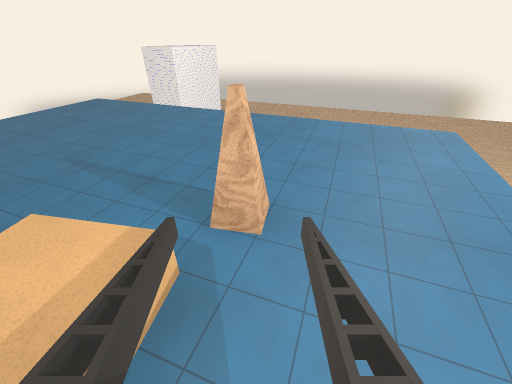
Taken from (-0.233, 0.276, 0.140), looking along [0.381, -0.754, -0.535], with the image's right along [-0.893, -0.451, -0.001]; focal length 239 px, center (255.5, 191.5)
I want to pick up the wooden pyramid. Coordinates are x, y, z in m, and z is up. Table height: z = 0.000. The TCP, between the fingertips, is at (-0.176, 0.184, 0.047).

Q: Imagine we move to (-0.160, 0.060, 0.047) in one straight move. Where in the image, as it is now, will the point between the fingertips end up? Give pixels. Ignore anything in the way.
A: (287, 149)

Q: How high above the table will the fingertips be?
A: 0.047 m

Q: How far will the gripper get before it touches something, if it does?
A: About 0.061 m
